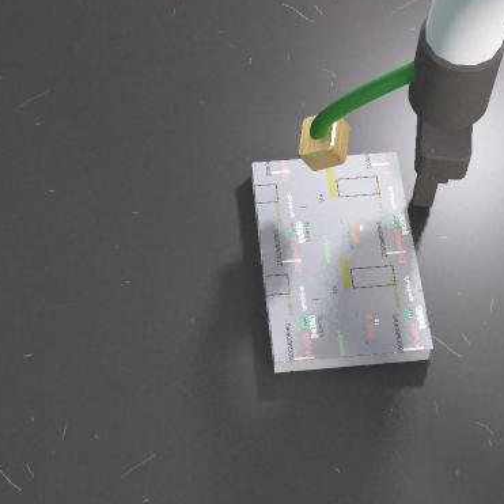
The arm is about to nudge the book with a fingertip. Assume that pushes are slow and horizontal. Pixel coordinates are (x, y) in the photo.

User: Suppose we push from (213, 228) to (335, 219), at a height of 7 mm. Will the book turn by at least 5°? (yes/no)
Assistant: yes
